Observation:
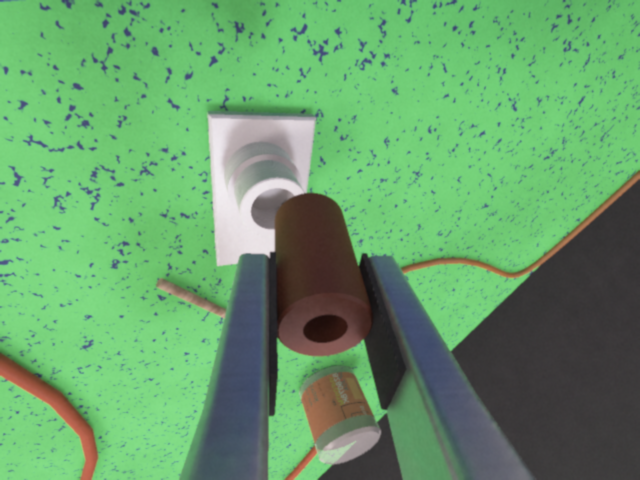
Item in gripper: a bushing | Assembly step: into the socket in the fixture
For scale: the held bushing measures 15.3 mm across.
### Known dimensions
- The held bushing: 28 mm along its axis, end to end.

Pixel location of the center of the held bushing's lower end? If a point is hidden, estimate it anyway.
(309, 223)

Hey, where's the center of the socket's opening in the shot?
(275, 209)

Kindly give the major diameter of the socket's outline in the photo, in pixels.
49 px

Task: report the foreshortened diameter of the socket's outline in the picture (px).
40 px

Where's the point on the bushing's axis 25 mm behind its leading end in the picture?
(322, 312)

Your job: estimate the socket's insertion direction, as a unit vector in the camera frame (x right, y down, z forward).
[-0.33, -0.59, 0.73]

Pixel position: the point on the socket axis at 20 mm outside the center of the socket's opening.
(291, 247)

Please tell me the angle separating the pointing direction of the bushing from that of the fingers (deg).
0°

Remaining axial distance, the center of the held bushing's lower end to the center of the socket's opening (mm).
33.9 mm

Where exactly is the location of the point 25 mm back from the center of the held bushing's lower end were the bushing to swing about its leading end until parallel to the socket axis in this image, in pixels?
(355, 307)

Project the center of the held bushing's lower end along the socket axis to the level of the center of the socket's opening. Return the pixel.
(273, 158)

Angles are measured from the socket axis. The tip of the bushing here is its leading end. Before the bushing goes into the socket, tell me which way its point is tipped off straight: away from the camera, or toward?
Away

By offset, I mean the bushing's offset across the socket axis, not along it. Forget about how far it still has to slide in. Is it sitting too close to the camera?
Yes

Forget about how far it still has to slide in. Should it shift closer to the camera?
No
